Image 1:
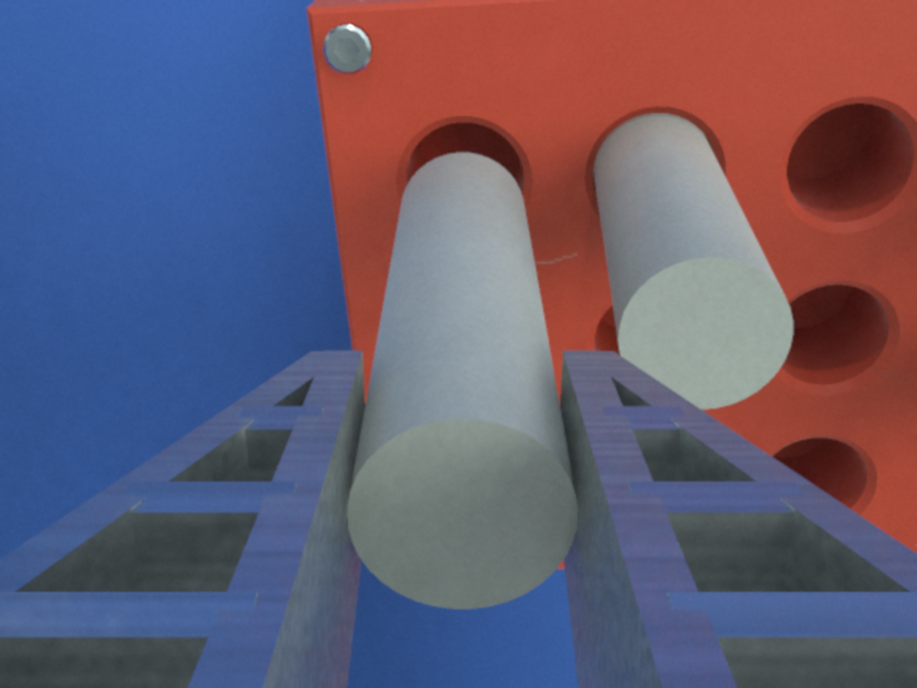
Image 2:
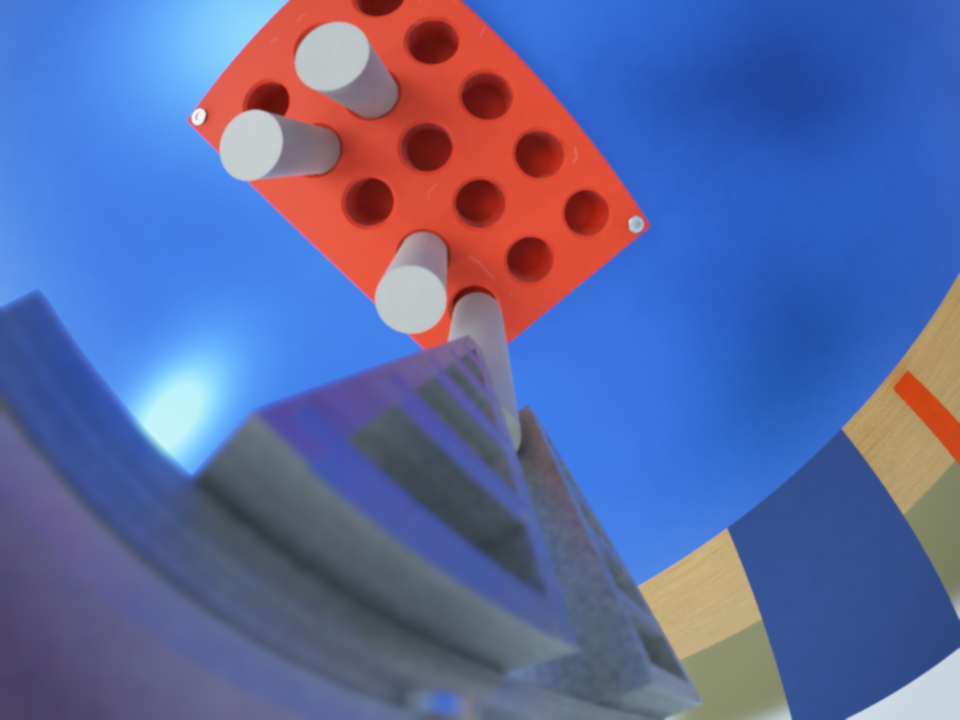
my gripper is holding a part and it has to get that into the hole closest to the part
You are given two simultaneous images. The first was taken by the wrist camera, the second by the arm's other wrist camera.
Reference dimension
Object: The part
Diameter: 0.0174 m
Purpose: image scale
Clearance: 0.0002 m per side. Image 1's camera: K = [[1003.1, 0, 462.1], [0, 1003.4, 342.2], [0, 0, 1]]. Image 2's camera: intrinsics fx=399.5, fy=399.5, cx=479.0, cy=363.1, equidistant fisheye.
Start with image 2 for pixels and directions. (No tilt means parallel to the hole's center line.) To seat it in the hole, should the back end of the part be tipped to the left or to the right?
right
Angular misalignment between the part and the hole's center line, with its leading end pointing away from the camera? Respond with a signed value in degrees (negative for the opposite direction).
+2
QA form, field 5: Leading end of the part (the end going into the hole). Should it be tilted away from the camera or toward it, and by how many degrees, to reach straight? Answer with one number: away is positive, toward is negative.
-2°
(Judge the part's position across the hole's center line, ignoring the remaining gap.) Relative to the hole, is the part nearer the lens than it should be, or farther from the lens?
Nearer
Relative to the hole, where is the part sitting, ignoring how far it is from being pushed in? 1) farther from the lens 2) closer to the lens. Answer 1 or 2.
2
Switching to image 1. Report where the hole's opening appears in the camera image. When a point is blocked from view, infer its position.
[464, 183]
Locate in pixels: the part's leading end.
[462, 213]
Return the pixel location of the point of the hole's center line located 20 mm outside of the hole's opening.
[453, 233]
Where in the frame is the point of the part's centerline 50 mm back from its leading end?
[462, 381]
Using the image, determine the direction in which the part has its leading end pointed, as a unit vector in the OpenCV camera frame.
[0.00, -0.44, 0.90]
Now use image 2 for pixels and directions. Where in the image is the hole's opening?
[474, 308]
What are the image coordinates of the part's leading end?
[477, 316]
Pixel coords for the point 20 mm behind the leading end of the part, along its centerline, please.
[477, 337]
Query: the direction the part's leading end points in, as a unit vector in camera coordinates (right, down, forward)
[0.00, -0.44, 0.90]
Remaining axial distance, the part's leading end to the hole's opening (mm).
10.2 mm
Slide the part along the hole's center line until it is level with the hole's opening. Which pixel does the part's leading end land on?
[475, 306]
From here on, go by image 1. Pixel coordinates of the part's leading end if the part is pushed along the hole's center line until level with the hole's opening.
[467, 189]
